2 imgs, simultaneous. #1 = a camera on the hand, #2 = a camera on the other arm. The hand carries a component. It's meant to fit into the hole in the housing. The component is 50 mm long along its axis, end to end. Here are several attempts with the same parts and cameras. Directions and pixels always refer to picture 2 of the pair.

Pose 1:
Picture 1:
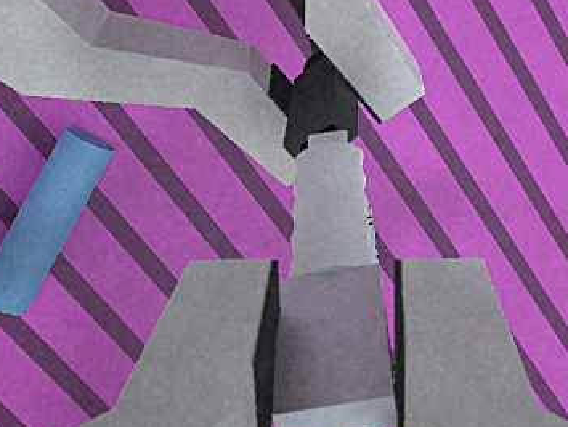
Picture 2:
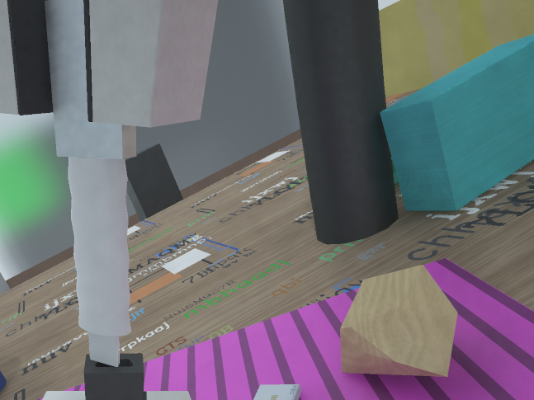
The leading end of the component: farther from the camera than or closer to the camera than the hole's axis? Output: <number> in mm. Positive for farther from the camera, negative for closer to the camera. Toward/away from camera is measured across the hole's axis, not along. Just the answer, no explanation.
0.2
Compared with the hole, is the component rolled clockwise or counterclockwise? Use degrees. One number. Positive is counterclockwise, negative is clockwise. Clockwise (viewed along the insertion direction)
-30.1
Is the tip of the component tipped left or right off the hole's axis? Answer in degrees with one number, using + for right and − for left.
0.8
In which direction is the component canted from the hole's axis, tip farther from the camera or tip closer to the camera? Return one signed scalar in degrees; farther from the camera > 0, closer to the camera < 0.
-3.0
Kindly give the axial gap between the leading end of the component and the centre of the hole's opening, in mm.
0.3 mm

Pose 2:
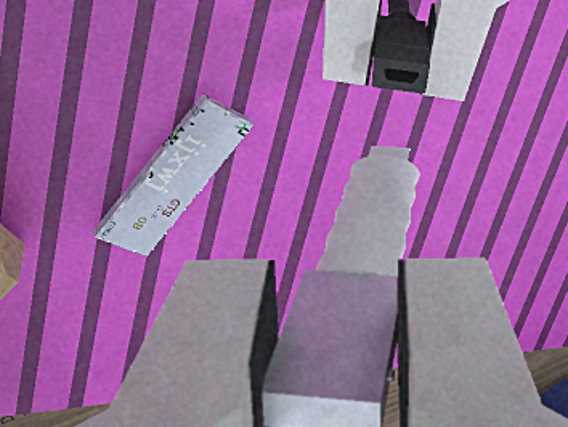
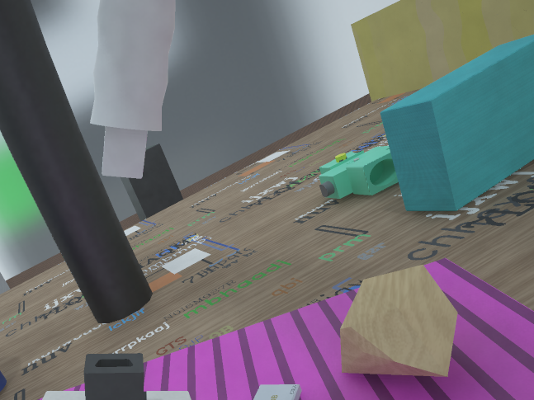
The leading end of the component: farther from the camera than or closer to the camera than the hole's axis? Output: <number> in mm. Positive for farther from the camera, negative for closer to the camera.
-0.8
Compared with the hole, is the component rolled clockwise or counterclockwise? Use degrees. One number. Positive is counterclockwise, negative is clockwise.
7.8
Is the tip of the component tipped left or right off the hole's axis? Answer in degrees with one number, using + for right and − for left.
-6.4
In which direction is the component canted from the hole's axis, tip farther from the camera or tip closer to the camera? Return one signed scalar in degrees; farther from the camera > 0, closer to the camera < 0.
-0.1
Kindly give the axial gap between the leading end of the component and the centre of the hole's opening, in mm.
29.9 mm

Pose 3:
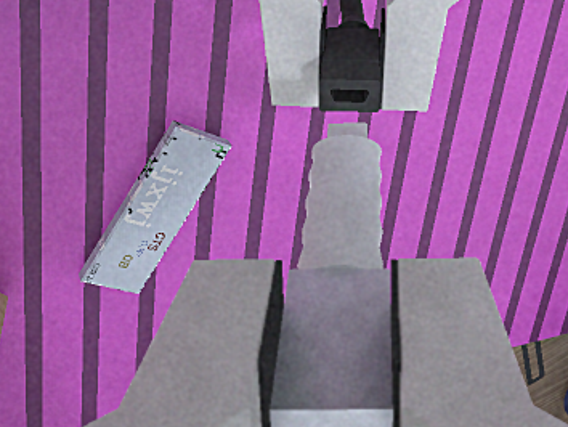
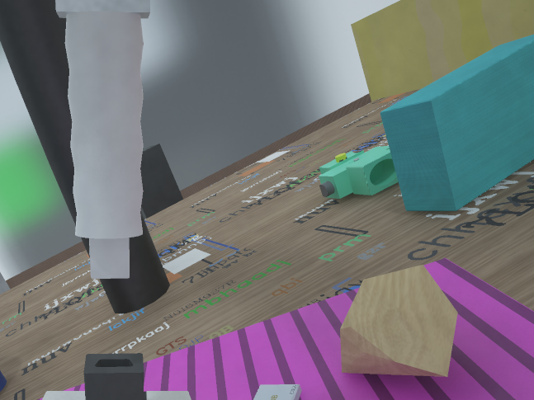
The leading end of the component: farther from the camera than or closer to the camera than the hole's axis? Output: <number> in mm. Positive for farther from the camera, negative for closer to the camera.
-2.8
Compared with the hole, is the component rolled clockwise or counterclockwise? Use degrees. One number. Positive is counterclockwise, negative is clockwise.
1.2
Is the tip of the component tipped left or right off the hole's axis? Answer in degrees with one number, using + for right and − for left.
-0.1
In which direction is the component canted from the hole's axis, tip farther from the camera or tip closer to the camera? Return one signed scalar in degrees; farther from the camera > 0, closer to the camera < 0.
-3.4
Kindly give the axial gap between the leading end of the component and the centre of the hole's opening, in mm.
16.4 mm
